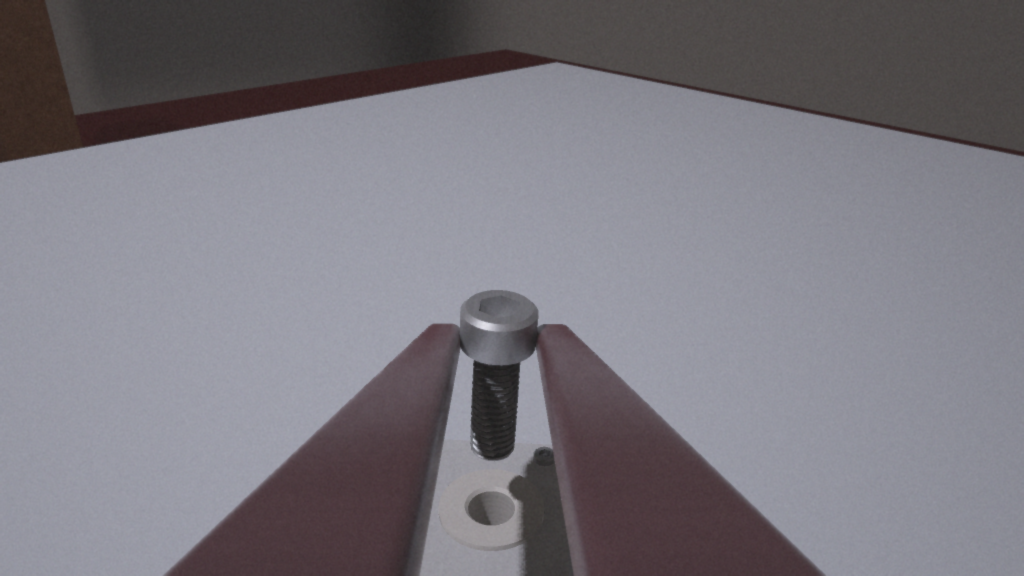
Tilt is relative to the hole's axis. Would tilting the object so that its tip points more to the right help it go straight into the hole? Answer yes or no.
yes
